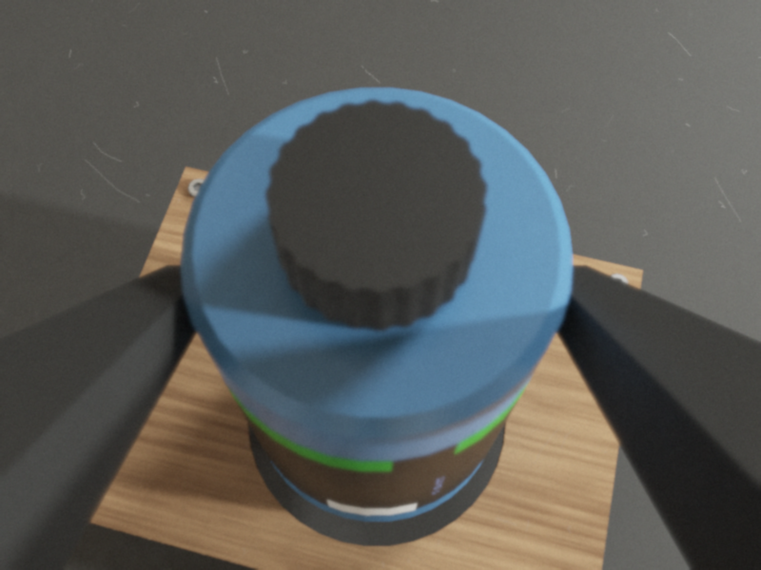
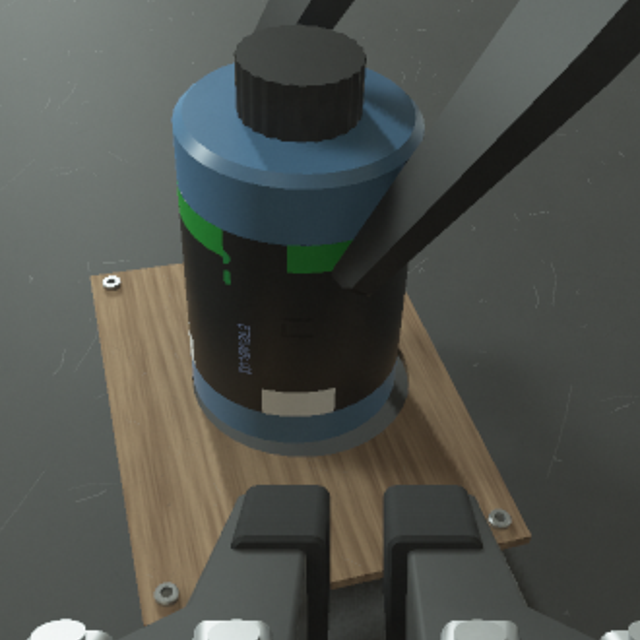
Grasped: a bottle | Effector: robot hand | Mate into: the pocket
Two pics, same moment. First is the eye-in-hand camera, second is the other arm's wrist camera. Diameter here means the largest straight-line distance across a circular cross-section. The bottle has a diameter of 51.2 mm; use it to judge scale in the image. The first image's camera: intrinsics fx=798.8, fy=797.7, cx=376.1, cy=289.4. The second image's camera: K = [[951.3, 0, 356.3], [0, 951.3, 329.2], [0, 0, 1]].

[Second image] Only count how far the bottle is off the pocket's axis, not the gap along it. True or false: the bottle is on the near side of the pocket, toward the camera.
True

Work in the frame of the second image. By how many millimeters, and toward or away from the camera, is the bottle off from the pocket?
1 mm toward the camera.

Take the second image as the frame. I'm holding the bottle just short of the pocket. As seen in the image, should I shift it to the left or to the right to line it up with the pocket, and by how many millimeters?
To the right, 2 mm
